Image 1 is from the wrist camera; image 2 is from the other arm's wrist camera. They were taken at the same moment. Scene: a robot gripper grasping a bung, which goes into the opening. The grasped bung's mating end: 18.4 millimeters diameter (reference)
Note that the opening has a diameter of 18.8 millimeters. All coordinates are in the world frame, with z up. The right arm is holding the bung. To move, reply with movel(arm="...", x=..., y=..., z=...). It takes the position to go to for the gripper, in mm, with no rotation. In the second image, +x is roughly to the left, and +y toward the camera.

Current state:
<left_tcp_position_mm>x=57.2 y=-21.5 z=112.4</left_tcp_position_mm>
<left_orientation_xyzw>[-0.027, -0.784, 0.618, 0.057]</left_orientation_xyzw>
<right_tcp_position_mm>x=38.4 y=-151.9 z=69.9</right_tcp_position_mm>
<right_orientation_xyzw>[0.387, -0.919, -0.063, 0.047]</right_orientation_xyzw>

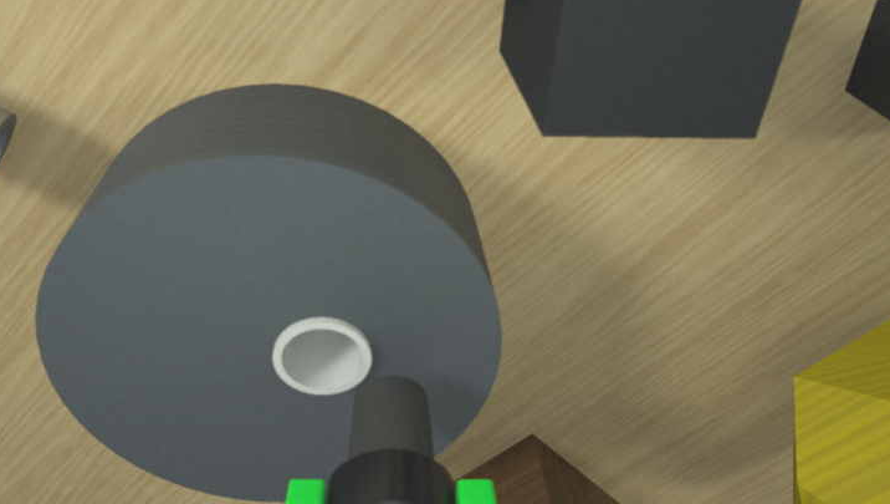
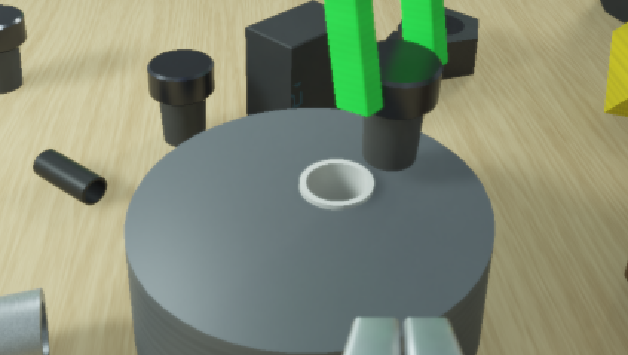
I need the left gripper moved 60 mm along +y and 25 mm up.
movel(arm="left", x=57.2, y=38.5, z=137.4)

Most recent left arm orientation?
[-0.027, -0.784, 0.618, 0.057]

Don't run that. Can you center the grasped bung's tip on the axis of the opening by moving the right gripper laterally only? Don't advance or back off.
movel(arm="right", x=54.8, y=-146.1, z=69.9)
